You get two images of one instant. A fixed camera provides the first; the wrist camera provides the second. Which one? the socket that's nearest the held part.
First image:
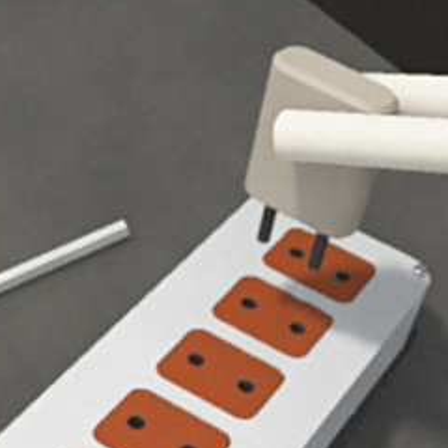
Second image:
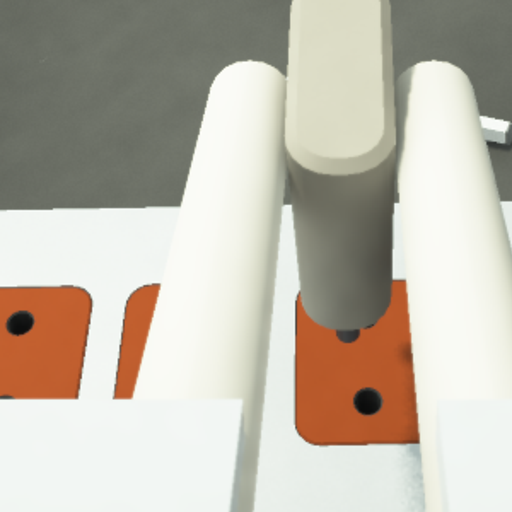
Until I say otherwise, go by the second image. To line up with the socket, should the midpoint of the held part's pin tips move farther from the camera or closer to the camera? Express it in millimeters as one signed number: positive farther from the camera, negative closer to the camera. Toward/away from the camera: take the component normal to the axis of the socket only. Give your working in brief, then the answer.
The second image: tip at [348, 286], socket at [366, 357]
The first image: tip at [288, 253], socket at [273, 315]
Let g be the gap along the axis, d the offset away from the second image's camera, and s the offset to the right in the second image
s ≈ -3.8 mm
In the second image it looks 12.5 mm out along the axis: 0.45 g + 0.89 d + 0.02 s = 12.5
In the first image it looks 20.0 mm out along the axis: 0.78 g + 0.22 d + 0.59 s = 20.0
Solving: g = 28.6 mm, d = -0.3 mm
Answer: 0.3
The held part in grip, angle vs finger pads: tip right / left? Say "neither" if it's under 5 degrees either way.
neither
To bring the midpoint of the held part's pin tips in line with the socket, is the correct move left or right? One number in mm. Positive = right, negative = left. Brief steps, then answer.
Tip at [348, 286], socket at [366, 357]
Gap along the axis ≈ 28.8 mm
Pushed straight in, it lands at [347, 359]
Its miss has a component of 18.6 px left
Scale that way ≈ 4.85 px/mm
Offset = 18.6 / 4.85 = 3.8 mm
Answer: 3.8
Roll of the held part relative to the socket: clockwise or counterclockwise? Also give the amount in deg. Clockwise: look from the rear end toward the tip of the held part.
clockwise, 1 degree
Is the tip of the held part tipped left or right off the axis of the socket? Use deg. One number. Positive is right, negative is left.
1
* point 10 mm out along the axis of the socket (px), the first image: [279, 292]
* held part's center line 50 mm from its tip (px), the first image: [326, 115]
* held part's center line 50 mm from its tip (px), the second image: [342, 115]
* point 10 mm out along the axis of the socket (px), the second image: [367, 334]
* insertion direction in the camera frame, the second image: [0.00, 0.67, 0.74]
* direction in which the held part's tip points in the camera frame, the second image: [0.02, 0.67, 0.74]
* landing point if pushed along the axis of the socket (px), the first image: [268, 321]
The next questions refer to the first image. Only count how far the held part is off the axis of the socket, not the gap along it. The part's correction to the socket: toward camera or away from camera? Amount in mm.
Away from camera, 3.8 mm.
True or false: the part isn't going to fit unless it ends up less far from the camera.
False
